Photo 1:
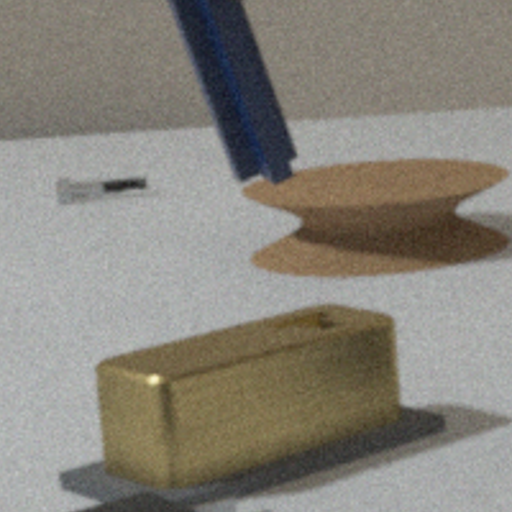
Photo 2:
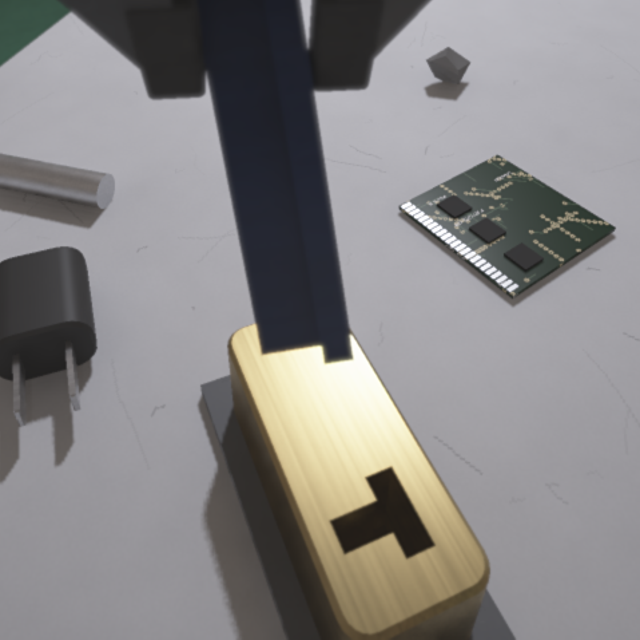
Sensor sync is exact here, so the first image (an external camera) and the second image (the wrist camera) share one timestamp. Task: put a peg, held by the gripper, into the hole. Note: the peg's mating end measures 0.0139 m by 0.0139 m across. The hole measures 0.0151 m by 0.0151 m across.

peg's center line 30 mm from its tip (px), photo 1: (228, 48)

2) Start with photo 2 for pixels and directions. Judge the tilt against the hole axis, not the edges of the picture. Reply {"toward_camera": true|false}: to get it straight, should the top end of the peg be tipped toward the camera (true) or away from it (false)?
{"toward_camera": true}

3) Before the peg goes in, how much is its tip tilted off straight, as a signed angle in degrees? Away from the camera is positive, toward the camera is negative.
-16°
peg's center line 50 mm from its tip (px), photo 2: (250, 26)

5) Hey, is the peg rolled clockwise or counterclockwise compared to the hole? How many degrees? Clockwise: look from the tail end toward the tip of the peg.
clockwise, 19°

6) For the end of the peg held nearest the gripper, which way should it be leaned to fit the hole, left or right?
right

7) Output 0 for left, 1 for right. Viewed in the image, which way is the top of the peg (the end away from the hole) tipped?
0
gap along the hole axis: 37 mm
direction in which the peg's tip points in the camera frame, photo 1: [0.25, 0.89, 0.39]
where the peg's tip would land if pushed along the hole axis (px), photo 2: (305, 468)

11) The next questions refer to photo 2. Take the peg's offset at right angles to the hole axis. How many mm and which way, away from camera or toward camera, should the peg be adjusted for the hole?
8 mm toward the camera.

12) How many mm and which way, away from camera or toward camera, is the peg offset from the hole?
8 mm away from the camera.
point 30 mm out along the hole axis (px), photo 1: (303, 192)
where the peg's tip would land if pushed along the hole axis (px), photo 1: (287, 339)
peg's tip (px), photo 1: (274, 173)
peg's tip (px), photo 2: (305, 339)
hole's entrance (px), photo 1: (313, 322)
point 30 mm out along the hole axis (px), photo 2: (386, 421)
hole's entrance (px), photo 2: (375, 520)

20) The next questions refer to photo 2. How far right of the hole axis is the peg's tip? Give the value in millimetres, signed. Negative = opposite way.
-13
